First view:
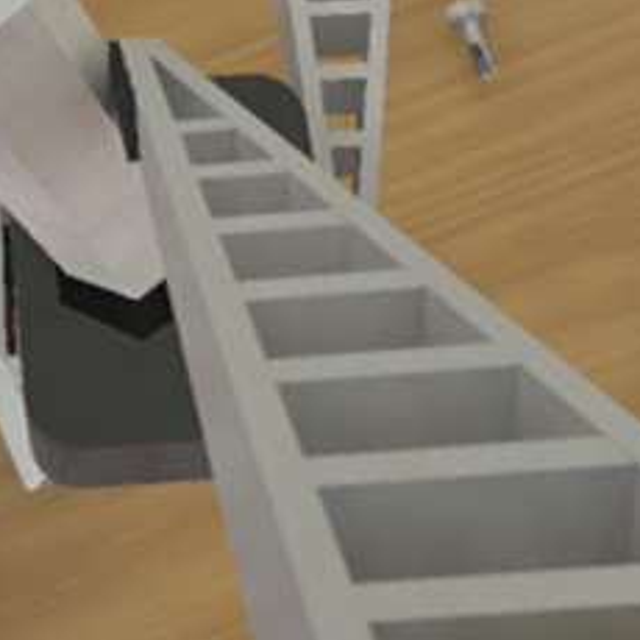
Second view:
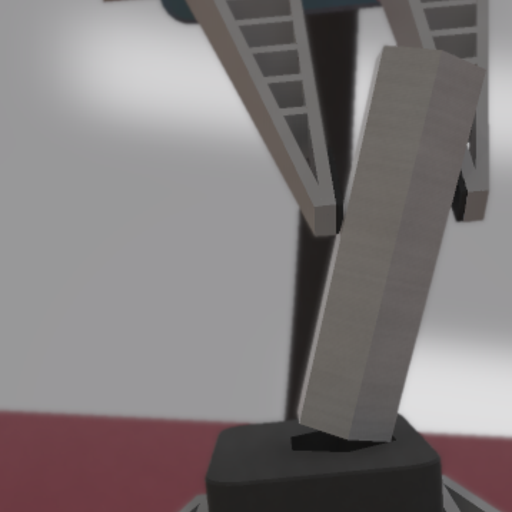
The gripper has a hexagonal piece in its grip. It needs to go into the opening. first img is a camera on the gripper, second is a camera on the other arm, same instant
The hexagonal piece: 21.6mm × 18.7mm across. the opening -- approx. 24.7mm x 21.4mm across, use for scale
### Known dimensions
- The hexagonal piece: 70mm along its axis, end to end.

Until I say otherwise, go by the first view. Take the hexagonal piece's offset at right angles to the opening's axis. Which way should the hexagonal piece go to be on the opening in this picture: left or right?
right
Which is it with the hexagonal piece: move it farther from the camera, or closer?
Move it closer to the camera, 3.0 mm.
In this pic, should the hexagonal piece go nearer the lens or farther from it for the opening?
Nearer
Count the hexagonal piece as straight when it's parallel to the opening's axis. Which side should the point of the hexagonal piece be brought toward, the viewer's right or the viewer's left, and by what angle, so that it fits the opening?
The viewer's left, 17°
